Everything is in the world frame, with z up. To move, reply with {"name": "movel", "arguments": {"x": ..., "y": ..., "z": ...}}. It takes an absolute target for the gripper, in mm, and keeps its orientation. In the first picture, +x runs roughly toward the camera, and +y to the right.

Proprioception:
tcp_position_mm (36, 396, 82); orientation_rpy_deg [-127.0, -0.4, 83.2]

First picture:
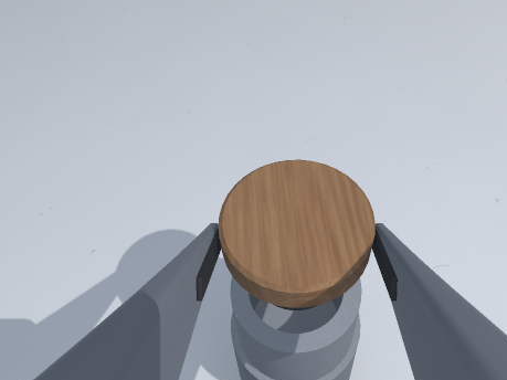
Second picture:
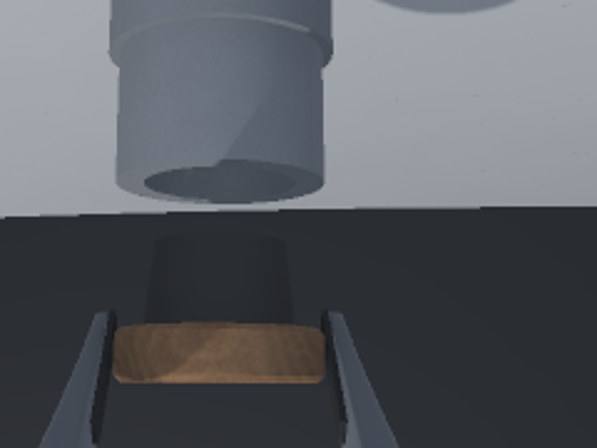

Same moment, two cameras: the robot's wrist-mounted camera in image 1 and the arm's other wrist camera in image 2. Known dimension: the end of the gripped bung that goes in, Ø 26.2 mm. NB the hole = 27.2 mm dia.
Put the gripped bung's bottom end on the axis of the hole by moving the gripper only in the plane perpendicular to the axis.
{"name": "movel", "arguments": {"x": 36, "y": 396, "z": 82}}
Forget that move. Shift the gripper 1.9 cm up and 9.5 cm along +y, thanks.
{"name": "movel", "arguments": {"x": 36, "y": 491, "z": 101}}
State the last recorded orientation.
[-127.0, -0.4, 83.2]
